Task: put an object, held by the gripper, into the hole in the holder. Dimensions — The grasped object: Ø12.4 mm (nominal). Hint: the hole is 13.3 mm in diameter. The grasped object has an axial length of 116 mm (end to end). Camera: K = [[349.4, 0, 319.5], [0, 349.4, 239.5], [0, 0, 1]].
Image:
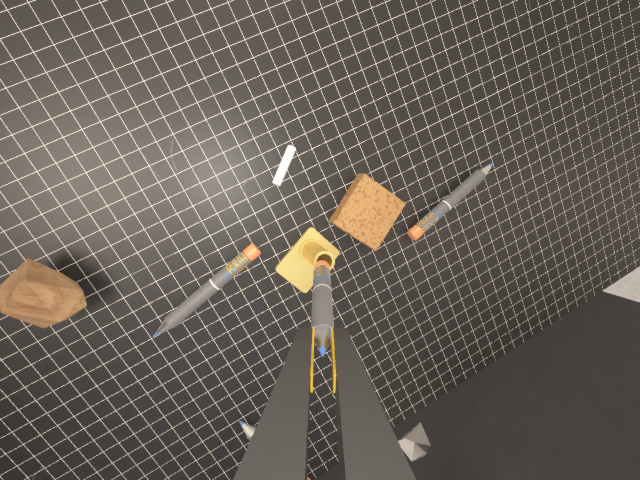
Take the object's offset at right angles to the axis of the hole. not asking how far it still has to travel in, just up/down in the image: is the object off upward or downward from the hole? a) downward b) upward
a
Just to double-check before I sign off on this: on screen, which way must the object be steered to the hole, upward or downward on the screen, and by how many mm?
Upward, 1.4 mm
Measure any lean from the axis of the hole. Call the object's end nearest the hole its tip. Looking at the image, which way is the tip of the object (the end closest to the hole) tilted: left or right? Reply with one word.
right
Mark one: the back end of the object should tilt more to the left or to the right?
right
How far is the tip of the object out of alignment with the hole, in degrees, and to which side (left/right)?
15 degrees, right
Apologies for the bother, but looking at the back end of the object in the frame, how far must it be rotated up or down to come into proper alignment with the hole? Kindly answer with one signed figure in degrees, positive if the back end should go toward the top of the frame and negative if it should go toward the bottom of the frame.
+6°
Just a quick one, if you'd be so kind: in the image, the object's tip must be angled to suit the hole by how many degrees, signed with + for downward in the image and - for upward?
+6°
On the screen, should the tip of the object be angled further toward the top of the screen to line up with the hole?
No
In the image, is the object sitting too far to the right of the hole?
No
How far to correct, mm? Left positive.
-5.3 mm
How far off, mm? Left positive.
5.3 mm
